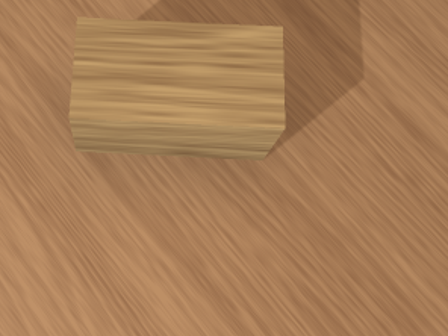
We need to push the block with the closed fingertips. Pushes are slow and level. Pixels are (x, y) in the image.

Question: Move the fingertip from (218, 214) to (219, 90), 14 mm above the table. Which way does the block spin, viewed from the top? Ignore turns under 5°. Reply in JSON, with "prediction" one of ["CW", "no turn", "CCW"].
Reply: {"prediction": "CCW"}

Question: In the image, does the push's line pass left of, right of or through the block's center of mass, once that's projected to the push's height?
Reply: Right of it

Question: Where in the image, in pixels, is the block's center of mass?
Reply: (174, 92)
